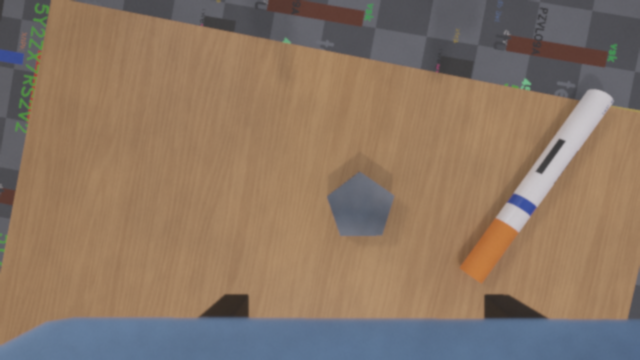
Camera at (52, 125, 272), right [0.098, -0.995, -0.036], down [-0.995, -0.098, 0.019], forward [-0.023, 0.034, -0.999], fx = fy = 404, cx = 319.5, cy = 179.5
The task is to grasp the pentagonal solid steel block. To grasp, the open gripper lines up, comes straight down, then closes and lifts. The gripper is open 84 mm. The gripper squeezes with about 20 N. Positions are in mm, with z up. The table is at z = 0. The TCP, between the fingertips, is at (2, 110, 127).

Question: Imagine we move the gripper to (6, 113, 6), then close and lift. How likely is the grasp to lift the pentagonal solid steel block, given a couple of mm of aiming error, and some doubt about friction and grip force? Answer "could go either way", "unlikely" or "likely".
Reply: unlikely
